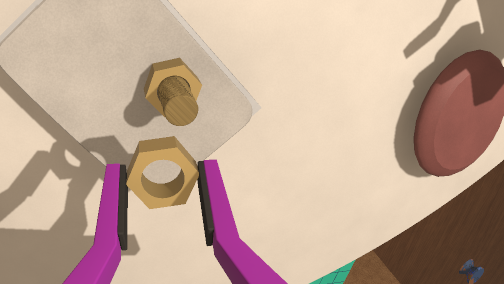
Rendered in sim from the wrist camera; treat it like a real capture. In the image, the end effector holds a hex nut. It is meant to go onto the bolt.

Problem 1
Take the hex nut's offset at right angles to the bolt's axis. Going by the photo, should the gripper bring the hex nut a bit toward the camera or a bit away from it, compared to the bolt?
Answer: A bit toward the camera, 10.7 mm.
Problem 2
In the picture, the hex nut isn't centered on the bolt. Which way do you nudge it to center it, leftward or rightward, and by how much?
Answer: Rightward, 11.4 mm
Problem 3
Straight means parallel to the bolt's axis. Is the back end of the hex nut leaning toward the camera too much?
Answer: Yes
